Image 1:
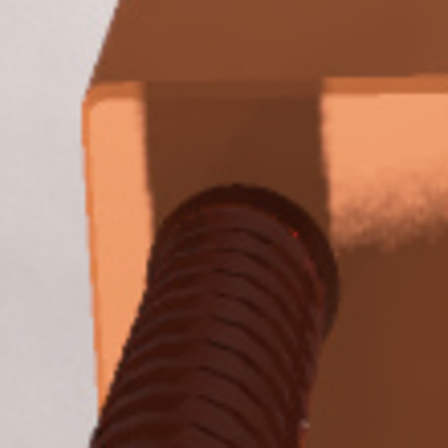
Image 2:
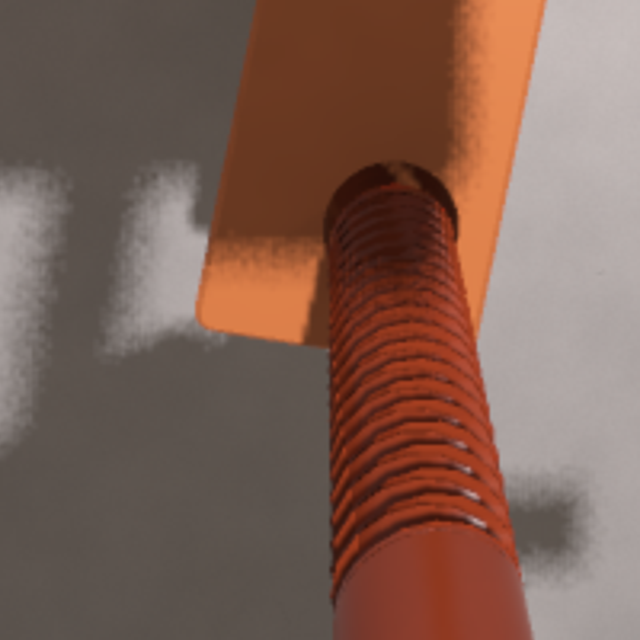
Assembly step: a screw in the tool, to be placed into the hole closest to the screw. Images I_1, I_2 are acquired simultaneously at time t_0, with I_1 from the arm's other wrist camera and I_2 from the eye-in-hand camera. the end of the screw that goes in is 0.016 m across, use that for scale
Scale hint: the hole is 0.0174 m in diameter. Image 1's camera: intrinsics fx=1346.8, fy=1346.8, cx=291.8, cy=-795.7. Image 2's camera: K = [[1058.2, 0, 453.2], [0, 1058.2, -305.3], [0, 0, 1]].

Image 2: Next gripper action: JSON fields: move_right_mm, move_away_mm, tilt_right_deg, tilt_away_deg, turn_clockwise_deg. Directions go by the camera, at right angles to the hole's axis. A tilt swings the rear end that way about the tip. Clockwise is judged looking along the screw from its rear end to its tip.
{"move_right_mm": 0.0, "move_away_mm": -0.5, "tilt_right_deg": -3, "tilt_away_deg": -5, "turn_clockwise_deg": 0}
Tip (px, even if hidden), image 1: (238, 293)
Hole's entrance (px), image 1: (242, 283)
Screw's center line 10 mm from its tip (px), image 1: (214, 382)
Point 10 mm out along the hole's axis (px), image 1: (229, 378)
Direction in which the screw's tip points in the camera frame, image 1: [0.15, 0.08, 0.99]
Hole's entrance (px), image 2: (391, 228)
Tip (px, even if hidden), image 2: (391, 240)
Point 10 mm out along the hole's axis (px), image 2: (391, 273)
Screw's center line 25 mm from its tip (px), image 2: (406, 390)
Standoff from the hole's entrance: 2 mm
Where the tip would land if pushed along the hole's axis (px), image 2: (391, 232)
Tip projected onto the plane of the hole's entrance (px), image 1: (240, 277)
